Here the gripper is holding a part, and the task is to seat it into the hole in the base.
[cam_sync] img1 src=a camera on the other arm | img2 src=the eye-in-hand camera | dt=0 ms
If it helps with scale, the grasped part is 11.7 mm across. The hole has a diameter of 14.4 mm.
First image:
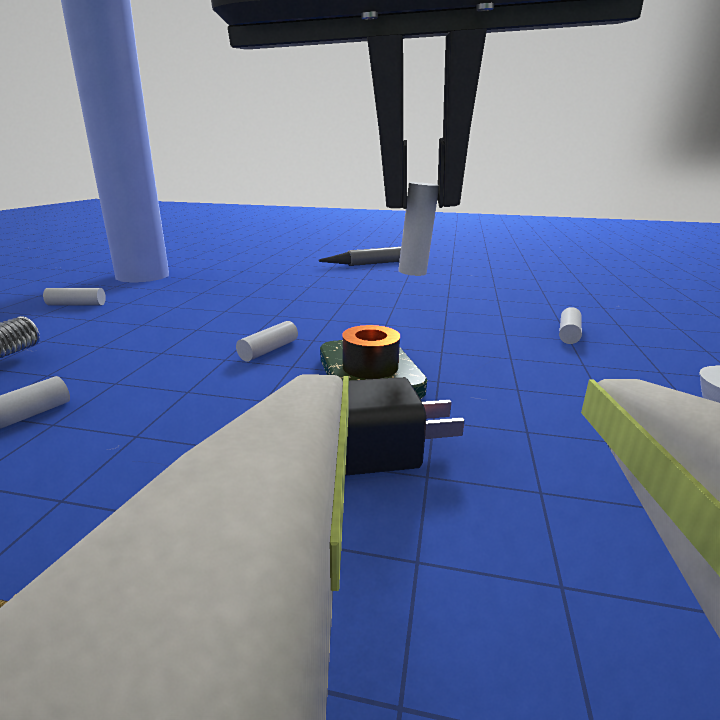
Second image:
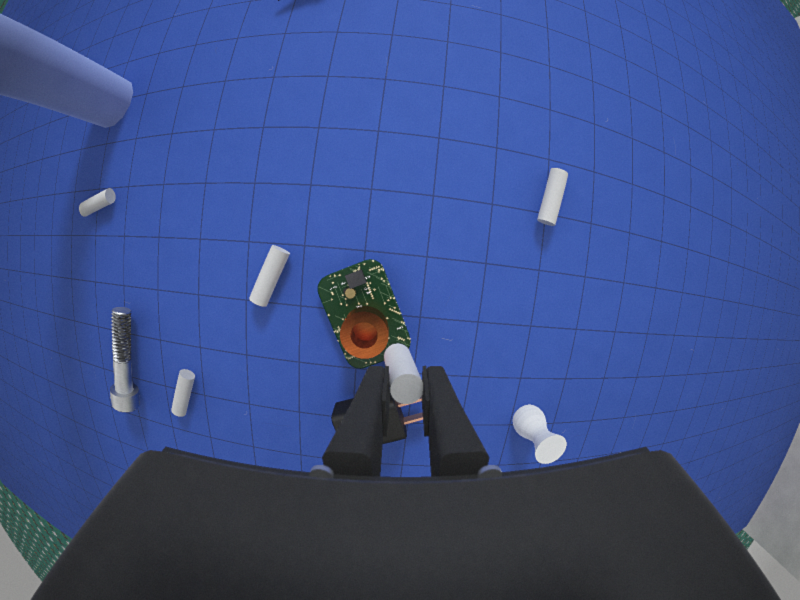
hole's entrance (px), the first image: (371, 334)
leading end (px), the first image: (412, 272)
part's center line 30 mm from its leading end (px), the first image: (422, 195)
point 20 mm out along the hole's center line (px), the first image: (372, 291)
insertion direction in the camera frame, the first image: [-0.02, 0.91, 0.41]
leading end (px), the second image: (397, 356)
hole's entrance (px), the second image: (364, 335)
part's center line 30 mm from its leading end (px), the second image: (405, 384)
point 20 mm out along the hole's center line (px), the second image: (361, 347)
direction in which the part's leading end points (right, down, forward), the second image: [-0.13, -0.16, 0.98]
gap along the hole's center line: 29.3 mm
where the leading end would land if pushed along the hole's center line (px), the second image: (395, 337)
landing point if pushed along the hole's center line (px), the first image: (408, 337)

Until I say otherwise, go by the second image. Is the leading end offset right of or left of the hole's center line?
right

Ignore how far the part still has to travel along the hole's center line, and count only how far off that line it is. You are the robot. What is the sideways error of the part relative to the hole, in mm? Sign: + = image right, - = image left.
+16.6 mm

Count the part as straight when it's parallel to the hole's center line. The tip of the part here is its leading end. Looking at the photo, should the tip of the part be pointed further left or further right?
It should be pointed further right.

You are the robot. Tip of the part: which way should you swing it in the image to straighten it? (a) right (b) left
a

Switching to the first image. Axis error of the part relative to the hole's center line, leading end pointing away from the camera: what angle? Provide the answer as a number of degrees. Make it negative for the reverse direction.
0.6
